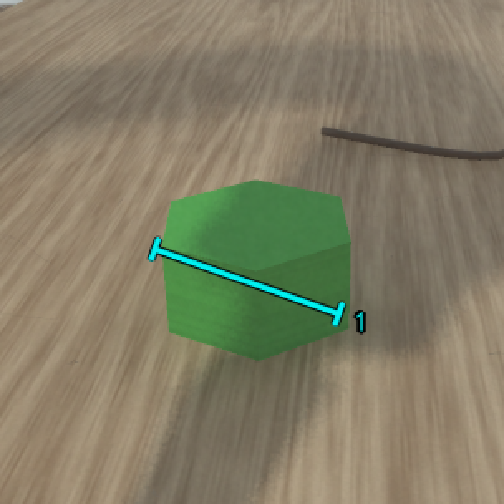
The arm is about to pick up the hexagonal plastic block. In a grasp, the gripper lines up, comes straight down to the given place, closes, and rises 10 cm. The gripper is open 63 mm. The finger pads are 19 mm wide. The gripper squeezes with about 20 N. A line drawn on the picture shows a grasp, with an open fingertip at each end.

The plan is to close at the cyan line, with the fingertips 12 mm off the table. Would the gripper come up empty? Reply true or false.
false
